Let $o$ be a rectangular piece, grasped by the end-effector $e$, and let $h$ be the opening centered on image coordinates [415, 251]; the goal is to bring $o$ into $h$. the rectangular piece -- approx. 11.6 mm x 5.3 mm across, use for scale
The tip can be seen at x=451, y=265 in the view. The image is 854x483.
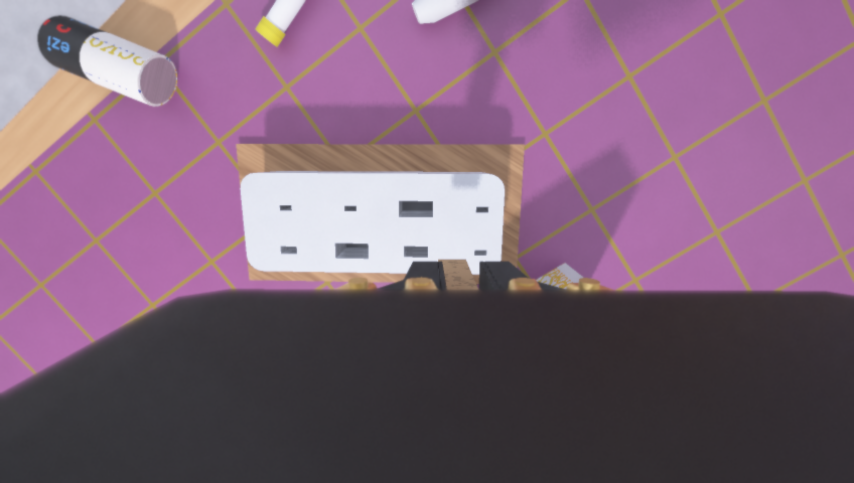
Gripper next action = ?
Move the rectangular piece 16.5 mm to the left and 1.8 mm toward the bottom of the picture. Then guide it straight in.
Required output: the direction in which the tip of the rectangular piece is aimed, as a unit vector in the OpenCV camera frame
[0.02, -0.20, 0.98]
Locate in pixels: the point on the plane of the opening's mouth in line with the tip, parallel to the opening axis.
x=448, y=248
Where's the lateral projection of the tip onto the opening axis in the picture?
x=412, y=269
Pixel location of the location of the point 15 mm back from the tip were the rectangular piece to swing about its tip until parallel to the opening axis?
x=454, y=277
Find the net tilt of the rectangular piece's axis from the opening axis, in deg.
1.4
